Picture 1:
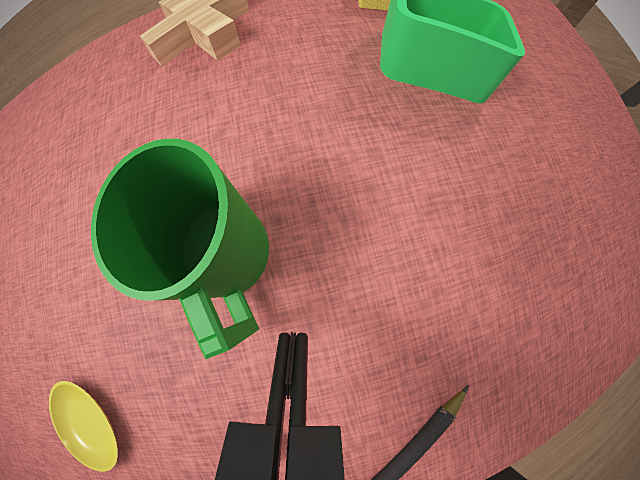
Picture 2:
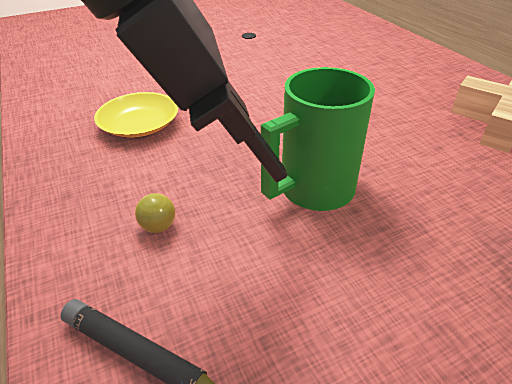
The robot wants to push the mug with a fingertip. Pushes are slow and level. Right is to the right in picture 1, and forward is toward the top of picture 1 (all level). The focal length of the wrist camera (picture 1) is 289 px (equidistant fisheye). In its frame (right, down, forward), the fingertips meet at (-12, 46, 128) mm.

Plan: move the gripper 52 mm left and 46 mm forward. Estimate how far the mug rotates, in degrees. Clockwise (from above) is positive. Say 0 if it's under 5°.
0

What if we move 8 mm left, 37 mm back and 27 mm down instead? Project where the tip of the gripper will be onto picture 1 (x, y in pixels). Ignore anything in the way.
(283, 393)

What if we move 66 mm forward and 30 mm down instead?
(298, 217)

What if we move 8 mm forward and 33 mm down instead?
(297, 316)
